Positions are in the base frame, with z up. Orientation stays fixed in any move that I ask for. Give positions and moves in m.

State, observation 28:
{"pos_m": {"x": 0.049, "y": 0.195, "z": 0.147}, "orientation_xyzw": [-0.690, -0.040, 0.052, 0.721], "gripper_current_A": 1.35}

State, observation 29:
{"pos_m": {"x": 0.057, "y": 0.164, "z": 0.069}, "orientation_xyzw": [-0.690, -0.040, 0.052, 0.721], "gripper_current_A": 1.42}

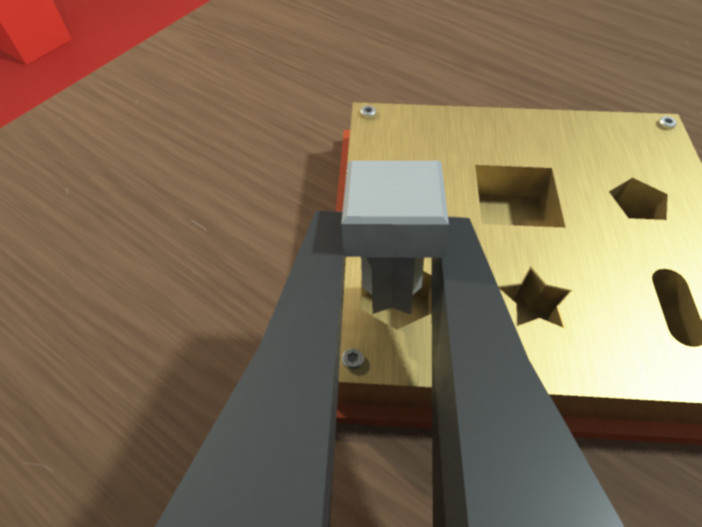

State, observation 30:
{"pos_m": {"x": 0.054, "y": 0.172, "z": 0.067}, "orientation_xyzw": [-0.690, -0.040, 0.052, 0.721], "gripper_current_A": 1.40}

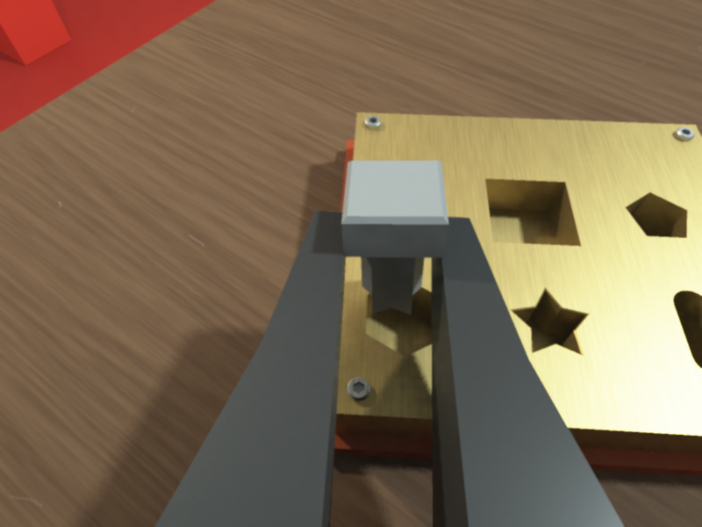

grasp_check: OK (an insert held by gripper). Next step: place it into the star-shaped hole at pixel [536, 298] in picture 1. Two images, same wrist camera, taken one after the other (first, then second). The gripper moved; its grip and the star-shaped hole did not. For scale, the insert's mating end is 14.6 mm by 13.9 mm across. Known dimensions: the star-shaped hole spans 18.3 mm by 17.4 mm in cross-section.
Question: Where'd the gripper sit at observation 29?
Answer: {"x": 0.057, "y": 0.164, "z": 0.069}
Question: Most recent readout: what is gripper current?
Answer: 1.40 A
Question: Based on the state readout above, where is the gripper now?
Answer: {"x": 0.054, "y": 0.172, "z": 0.067}
